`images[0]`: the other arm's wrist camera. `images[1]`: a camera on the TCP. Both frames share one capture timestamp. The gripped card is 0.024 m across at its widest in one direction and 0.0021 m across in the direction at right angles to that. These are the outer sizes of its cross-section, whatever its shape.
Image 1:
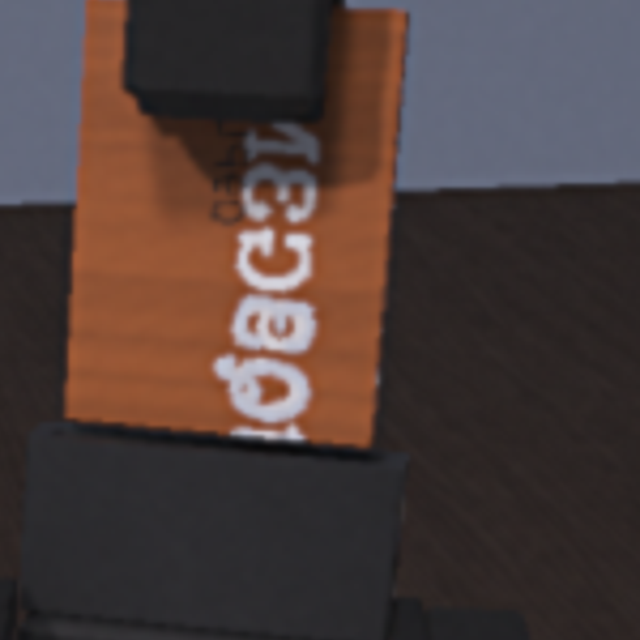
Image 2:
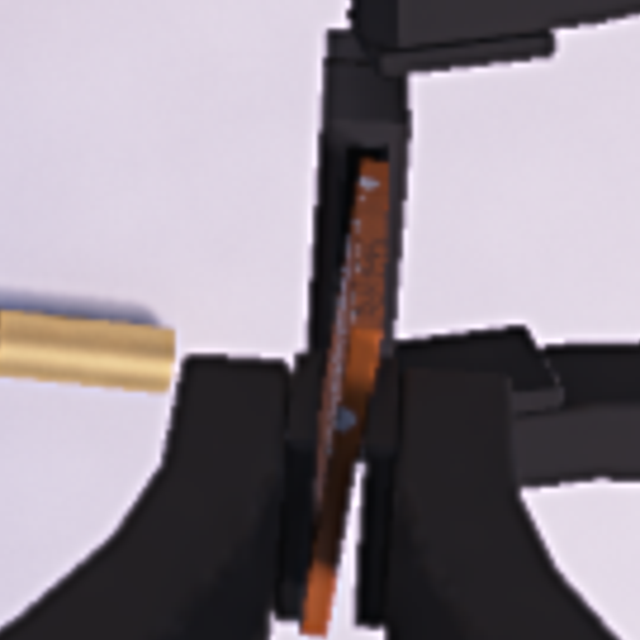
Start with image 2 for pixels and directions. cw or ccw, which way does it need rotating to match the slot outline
ccw
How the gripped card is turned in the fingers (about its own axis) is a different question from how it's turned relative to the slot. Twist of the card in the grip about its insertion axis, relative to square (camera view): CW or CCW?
CW
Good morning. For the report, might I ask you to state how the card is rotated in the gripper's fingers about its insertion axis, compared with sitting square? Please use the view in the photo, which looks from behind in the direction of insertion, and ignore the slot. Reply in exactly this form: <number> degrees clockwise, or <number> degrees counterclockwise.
5 degrees clockwise
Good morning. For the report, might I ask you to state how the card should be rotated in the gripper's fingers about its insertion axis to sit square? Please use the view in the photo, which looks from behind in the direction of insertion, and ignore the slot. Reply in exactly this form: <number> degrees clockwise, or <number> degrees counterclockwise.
5 degrees counterclockwise
